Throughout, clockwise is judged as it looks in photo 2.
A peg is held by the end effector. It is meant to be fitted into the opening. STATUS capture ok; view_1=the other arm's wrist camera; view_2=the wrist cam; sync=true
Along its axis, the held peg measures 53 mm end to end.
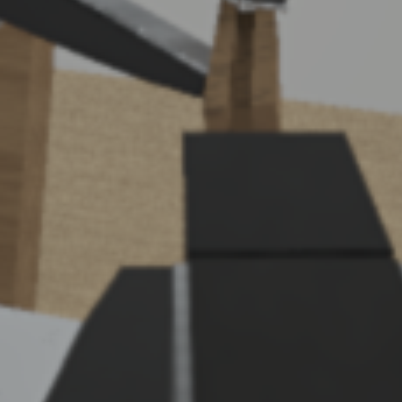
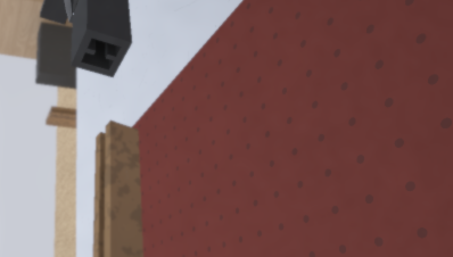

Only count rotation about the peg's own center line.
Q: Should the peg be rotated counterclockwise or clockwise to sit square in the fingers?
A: counterclockwise
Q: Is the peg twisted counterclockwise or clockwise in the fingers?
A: clockwise
